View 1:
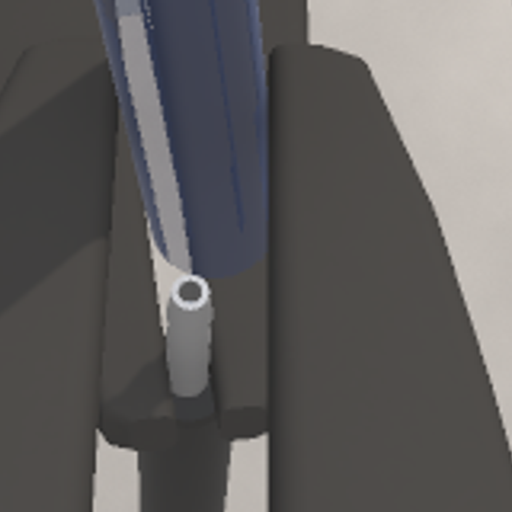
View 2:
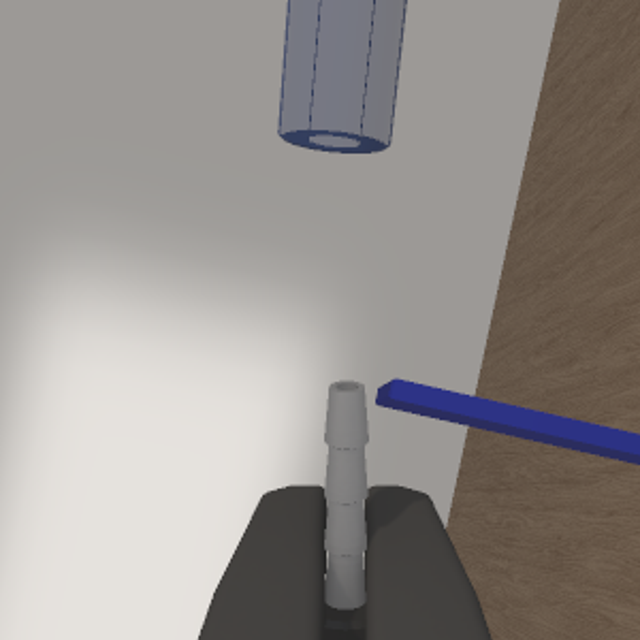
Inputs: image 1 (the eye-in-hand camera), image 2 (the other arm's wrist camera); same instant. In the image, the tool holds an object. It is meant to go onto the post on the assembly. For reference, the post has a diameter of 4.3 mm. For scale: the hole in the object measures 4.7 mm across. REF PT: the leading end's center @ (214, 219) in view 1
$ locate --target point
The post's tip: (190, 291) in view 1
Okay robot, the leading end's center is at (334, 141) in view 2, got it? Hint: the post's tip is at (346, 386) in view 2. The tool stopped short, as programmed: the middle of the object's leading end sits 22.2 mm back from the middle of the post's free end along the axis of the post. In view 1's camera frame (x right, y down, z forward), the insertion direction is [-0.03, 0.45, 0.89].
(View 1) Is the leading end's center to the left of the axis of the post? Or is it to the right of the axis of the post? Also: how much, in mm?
Right, 2 mm
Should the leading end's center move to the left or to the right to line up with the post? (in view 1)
Left
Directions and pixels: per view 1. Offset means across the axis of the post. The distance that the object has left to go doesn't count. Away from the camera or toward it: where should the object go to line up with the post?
Away from it
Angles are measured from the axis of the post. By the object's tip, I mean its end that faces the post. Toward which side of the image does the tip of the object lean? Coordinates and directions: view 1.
Right
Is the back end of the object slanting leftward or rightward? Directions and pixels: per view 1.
It slants leftward.
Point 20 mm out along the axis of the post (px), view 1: (193, 200)
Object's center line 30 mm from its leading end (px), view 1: (182, 32)
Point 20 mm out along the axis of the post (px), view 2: (348, 173)
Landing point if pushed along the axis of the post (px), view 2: (333, 376)
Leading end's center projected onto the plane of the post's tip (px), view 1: (208, 319)
